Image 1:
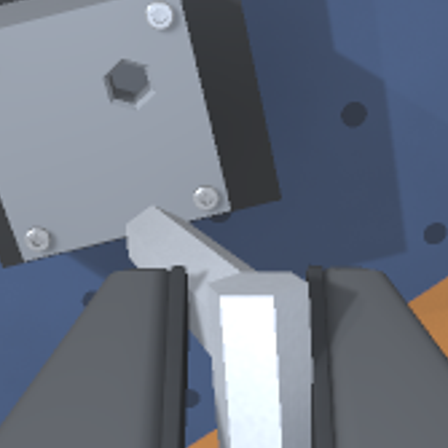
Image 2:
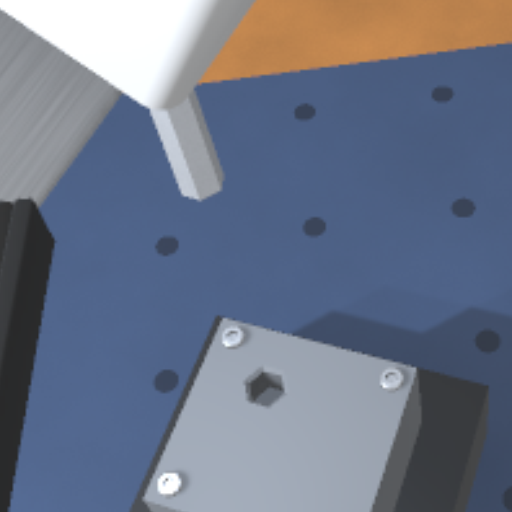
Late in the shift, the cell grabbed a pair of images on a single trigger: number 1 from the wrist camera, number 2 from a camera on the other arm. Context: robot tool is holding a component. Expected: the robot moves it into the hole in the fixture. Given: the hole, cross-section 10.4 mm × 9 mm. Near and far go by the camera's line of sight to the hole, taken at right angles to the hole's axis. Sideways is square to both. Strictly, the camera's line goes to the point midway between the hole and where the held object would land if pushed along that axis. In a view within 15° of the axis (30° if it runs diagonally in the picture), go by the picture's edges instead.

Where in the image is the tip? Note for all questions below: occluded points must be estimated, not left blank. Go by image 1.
(154, 236)
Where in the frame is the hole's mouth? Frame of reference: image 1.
(129, 84)
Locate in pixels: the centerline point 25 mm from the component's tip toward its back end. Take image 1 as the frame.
(196, 274)
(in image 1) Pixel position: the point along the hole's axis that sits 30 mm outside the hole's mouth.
(129, 123)
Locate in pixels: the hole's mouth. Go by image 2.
(266, 386)
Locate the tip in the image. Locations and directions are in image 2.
(204, 187)
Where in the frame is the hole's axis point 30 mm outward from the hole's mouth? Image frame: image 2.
(247, 335)
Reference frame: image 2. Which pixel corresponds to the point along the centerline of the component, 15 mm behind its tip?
(182, 129)
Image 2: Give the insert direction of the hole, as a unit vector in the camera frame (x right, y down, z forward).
[0.10, 0.56, 0.82]
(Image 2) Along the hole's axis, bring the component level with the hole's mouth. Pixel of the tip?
(270, 374)
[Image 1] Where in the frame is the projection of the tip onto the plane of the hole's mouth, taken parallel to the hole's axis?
(144, 80)
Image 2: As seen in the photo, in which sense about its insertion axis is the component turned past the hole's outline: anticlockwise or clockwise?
clockwise
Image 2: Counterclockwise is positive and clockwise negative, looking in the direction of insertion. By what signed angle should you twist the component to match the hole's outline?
+11°
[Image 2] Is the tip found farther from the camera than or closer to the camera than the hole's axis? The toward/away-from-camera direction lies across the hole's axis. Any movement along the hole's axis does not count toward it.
Farther
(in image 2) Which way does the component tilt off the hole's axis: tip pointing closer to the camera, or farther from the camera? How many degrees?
17° closer
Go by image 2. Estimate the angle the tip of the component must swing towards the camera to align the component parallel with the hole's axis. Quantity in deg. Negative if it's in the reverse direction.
-17
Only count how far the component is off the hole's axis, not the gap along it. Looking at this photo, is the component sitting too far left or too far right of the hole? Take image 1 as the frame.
It's sitting too far right.
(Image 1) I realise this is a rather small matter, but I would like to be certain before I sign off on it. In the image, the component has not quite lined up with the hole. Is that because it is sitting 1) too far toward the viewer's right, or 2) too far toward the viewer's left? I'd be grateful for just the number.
1
